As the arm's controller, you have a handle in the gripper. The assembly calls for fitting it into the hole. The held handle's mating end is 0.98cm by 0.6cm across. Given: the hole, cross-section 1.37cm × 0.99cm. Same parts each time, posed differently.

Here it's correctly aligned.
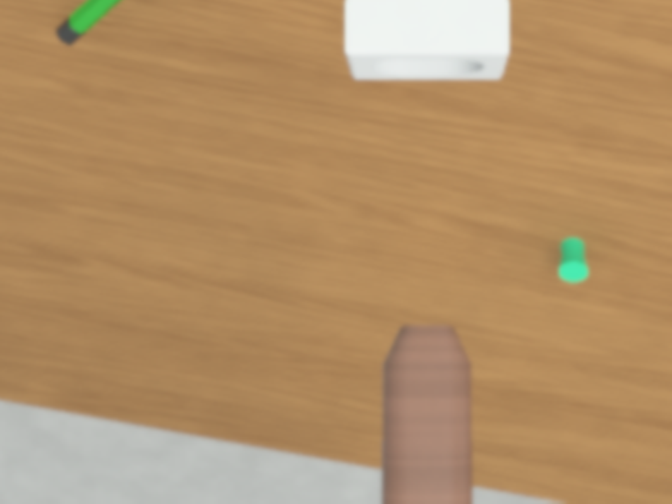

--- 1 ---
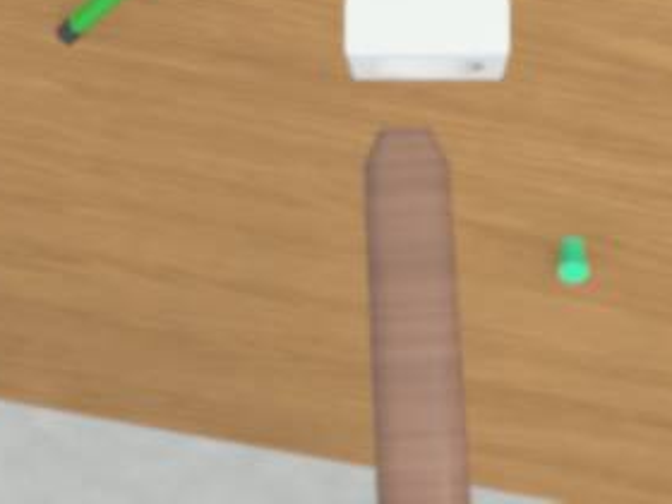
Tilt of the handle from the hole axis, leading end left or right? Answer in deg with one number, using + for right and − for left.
-3

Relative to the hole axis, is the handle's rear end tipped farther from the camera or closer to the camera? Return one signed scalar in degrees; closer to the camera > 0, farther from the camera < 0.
0

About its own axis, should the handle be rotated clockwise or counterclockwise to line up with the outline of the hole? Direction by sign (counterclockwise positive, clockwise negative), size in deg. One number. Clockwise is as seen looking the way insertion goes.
-7
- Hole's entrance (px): (427, 67)
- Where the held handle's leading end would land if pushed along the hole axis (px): (404, 56)
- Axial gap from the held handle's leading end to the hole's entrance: 8.4 mm

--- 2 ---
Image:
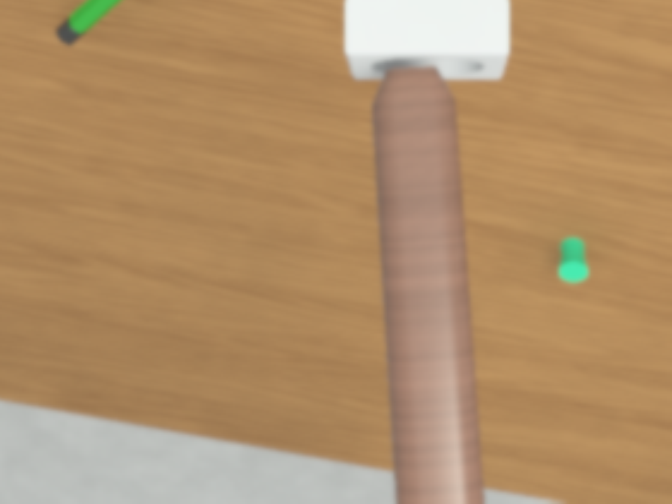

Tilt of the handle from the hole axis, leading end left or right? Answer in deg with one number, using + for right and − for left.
-4

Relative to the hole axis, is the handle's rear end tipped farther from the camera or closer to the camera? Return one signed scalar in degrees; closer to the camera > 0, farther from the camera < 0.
-9

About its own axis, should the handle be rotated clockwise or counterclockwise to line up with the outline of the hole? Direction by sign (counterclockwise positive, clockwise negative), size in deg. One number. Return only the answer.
0
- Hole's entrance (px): (427, 67)
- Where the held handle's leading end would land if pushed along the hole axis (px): (411, 60)
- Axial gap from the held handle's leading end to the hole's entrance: 1.0 mm
